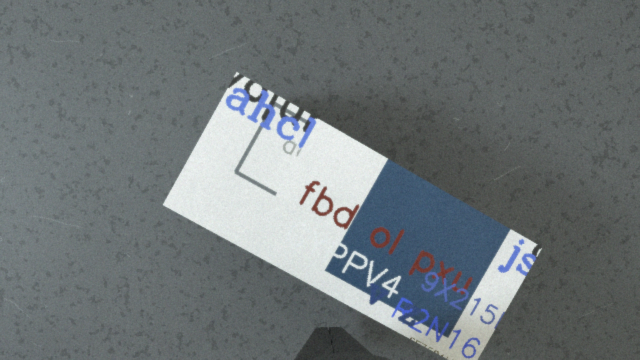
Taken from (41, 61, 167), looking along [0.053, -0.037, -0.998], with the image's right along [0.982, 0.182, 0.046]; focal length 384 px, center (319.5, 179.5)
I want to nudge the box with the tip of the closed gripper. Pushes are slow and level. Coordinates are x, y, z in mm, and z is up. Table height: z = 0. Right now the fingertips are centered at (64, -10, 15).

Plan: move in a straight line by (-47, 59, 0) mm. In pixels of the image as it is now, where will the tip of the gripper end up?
(240, 180)

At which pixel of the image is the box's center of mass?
(347, 215)

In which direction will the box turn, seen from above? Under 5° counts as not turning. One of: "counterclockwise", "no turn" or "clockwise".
clockwise
